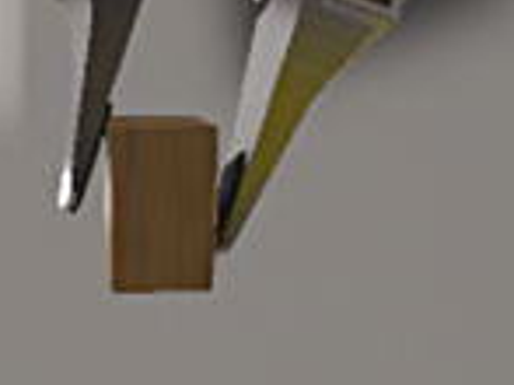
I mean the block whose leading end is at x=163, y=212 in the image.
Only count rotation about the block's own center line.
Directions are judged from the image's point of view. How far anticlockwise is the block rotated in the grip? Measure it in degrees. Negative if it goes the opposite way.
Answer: 20

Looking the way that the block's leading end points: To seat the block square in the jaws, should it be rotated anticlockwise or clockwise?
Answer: Anticlockwise

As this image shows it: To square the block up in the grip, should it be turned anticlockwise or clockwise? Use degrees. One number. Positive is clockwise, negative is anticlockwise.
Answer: 20
